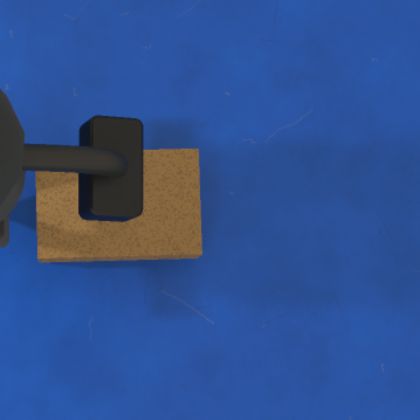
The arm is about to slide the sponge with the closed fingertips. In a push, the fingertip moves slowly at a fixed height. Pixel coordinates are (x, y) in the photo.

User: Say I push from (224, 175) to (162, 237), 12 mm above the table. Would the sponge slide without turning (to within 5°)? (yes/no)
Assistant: no
